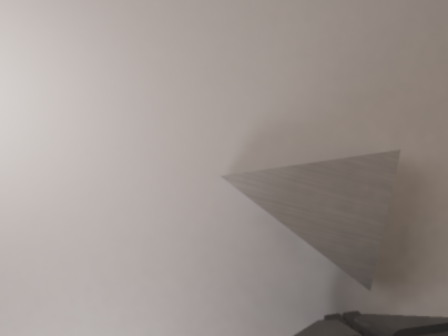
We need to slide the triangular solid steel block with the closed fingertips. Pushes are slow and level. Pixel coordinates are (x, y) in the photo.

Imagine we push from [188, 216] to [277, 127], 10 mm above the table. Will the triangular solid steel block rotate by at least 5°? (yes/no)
yes
